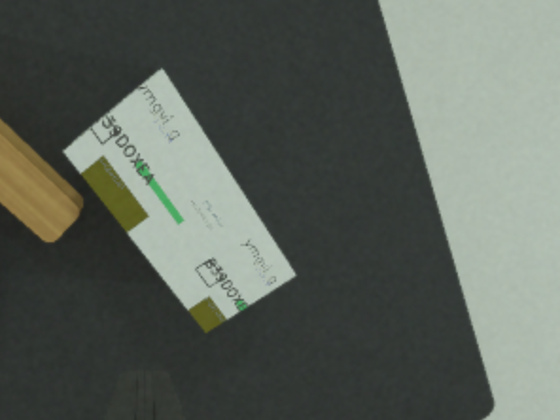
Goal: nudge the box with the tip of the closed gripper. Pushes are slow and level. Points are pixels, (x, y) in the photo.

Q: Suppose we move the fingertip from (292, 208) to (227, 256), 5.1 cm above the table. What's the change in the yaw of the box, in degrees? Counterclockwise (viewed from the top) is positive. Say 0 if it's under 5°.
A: -22
